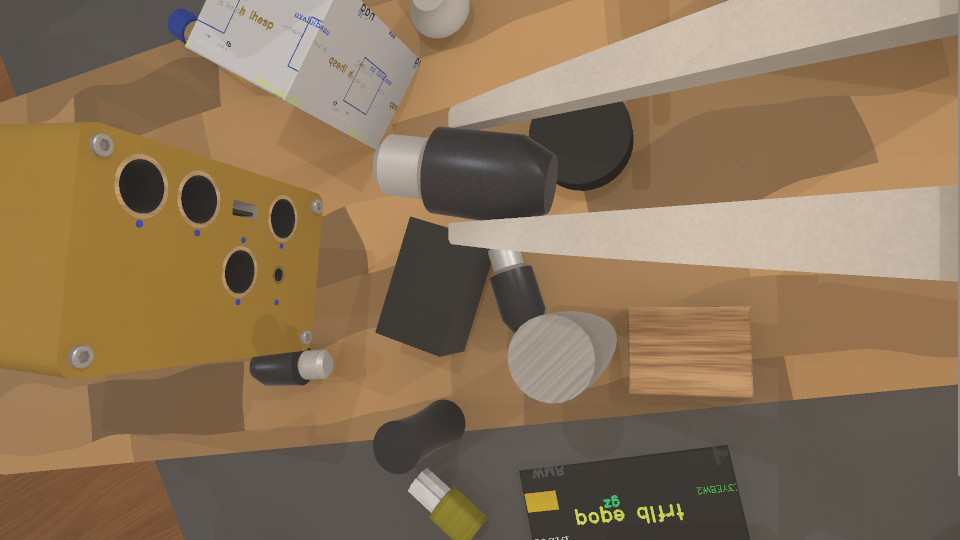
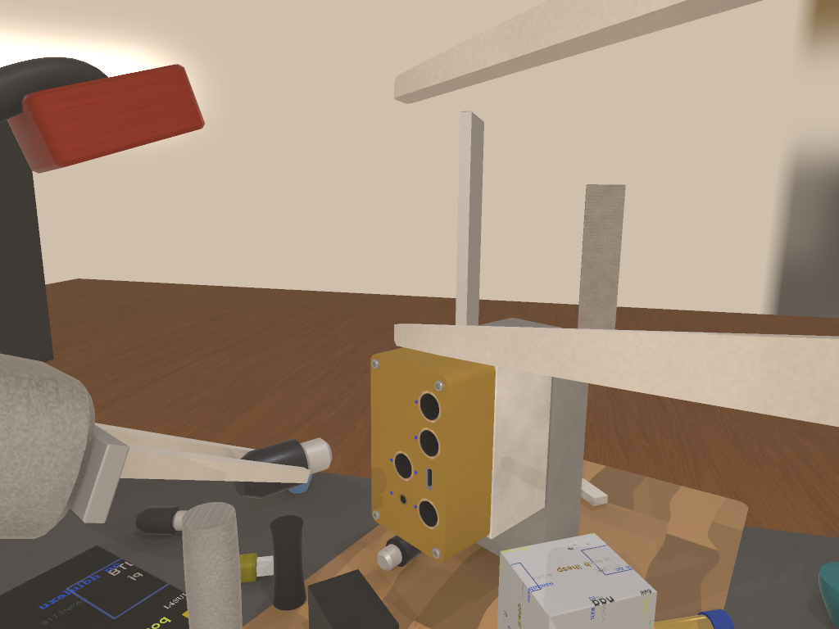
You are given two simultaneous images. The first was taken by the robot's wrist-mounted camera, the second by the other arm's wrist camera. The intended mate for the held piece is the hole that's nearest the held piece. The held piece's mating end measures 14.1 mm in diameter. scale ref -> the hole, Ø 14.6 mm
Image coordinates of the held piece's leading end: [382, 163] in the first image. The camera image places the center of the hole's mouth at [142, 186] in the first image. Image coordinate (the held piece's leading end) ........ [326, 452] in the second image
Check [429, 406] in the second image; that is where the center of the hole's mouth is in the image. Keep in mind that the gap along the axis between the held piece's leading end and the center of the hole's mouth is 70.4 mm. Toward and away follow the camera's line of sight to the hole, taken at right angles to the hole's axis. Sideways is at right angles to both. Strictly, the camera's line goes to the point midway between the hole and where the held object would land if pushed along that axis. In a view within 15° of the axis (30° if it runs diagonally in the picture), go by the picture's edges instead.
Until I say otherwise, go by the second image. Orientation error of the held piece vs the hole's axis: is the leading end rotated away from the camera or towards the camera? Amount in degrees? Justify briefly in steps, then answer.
If it were straight, the held piece would be seen about 60° from end-on
It's seen about 65° from end-on
Its rear end leans 65 - 60 = 5° away from the camera, so its leading end points towards the camera
Answer: towards, 5°
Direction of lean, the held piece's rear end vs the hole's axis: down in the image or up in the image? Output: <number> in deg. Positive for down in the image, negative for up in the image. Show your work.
Leading end at [326, 452]
10 mm back along its center line: [306, 458]
If it were straight, that would be at [307, 458]
The difference has a component of 0.7 px up in the image
At about 2.34 px/mm, that's 0.7 / 2.34 = 0.3 mm
Its rear end leans asin(0.3 / 10) = 2° that way, so its leading end points down in the image
Answer: -2
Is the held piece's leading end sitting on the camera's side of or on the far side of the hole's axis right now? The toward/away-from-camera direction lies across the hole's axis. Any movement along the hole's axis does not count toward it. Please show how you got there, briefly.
The second image: leading end at [326, 452], hole at [429, 406]
The first image: leading end at [382, 163], hole at [142, 186]
Let g be the gap along the axis, d the offset away from the second image's camera, and s the offset downward in the second image
s ≈ 4.5 mm
In the second image it looks 49.9 mm out along the axis: 0.76 g + 0.65 d - 0.01 s = 49.9
In the first image it looks -6.4 mm across the axis (down is positive): 0.95 d - 0.32 s = -6.4
Solving: g = 70.2 mm, d = -5.2 mm
Answer: camera's side
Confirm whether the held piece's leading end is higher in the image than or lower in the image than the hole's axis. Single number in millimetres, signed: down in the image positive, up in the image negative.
4.5
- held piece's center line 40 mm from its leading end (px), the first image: [549, 184]
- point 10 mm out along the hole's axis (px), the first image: [171, 187]
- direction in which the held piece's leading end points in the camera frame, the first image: [-0.94, -0.16, 0.29]
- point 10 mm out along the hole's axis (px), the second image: [415, 411]
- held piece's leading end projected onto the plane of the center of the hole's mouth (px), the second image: [438, 412]
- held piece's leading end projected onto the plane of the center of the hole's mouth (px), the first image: [149, 163]
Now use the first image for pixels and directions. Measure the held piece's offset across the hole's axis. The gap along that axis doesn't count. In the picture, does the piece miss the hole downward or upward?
It misses upward in the picture.
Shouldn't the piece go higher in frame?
No
